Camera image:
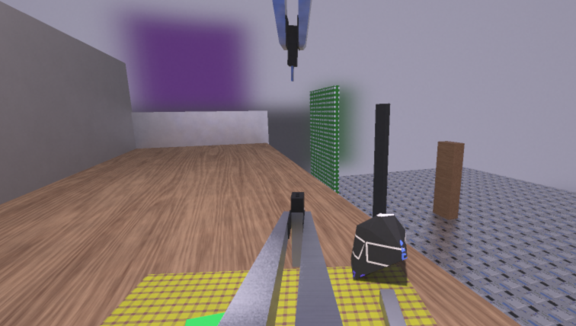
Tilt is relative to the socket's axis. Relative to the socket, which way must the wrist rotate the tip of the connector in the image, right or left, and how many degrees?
Right, 2 degrees
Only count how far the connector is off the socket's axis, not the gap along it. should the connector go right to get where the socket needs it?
yes
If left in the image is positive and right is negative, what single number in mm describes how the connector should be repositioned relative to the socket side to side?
-1.6 mm
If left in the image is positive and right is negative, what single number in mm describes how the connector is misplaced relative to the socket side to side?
+1.6 mm
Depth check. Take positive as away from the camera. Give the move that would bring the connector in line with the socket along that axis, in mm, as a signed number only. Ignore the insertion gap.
-3.3
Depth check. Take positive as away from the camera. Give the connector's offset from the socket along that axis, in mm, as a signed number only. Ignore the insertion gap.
+3.3
